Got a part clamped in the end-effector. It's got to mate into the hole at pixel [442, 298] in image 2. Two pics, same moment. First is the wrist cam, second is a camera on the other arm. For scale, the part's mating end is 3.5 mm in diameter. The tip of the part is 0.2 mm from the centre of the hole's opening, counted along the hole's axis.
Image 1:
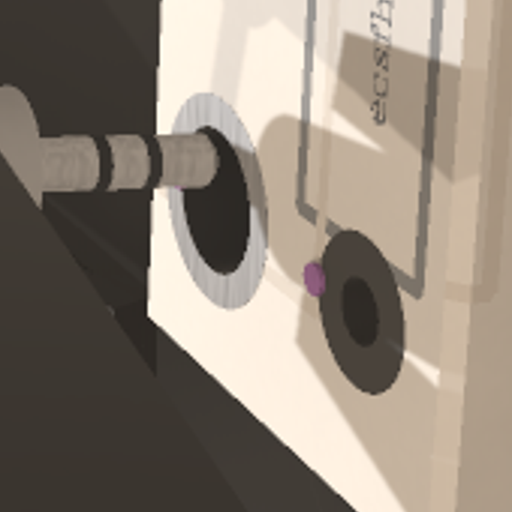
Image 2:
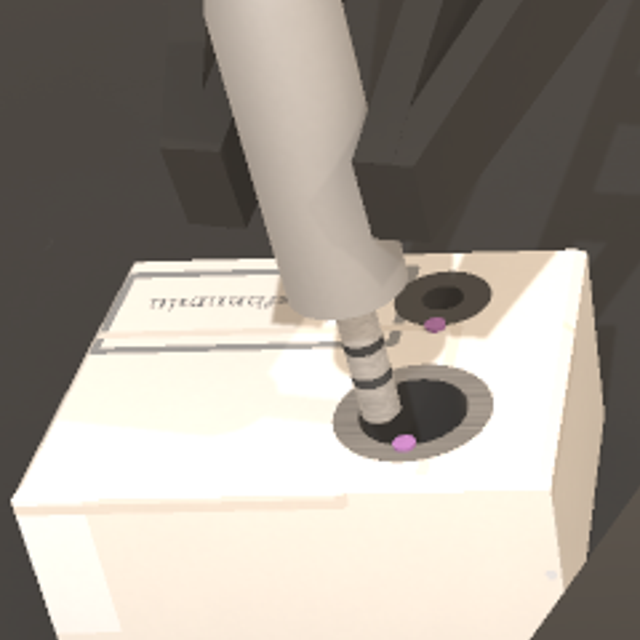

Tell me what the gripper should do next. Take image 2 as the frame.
Swing the part's back end 3° to the right, pivoting on its tip. Move the part 7.3 mm to the right and 17.5 mm away from the viewer. Then slide it straight in.
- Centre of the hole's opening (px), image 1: [360, 311]
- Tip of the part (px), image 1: [209, 159]
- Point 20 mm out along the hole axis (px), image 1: [42, 349]
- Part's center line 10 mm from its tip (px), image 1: [69, 163]
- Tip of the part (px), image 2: [382, 415]
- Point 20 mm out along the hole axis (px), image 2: [413, 115]
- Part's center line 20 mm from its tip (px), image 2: [331, 225]
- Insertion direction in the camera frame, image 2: [0.05, 0.82, 0.57]
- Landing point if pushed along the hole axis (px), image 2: [383, 417]
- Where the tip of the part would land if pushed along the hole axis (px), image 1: [212, 159]
